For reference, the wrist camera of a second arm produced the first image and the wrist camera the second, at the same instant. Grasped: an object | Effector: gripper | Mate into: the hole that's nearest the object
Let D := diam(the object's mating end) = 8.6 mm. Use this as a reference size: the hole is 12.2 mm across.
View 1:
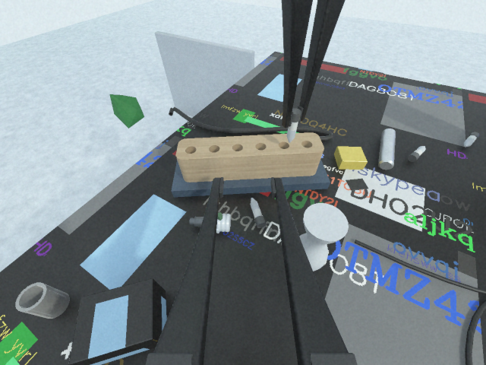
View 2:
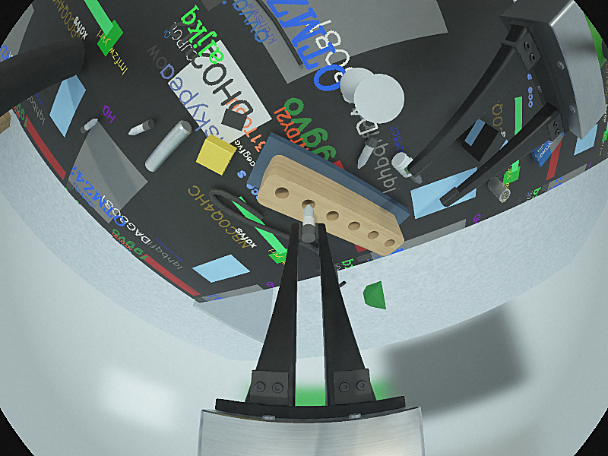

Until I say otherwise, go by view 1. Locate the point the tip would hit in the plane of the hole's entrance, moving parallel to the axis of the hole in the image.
(288, 149)
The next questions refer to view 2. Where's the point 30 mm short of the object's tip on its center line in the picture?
(308, 230)
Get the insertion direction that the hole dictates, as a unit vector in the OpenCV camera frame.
[0.01, -0.70, 0.71]
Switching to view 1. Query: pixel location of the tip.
(289, 142)
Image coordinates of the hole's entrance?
(283, 145)
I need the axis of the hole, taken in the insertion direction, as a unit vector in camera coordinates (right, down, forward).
[0.02, 0.64, 0.77]
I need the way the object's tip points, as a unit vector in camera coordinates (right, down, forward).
[0.00, 0.65, 0.76]
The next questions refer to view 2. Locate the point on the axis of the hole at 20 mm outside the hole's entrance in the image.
(308, 220)
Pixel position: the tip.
(308, 205)
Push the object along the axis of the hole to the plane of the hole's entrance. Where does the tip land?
(308, 198)
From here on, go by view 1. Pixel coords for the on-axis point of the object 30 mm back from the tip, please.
(294, 117)
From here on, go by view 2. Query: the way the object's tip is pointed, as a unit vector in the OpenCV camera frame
[0.02, -0.70, 0.71]
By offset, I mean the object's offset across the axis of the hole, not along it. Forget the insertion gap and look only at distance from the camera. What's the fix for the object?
Move it away from the camera.
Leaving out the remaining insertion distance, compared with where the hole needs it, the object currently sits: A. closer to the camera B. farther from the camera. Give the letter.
A
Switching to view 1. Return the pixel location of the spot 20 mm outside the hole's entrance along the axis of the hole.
(286, 130)
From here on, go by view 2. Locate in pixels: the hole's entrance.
(308, 205)
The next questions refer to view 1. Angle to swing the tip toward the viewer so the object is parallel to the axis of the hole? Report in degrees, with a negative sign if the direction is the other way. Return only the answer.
-0.6
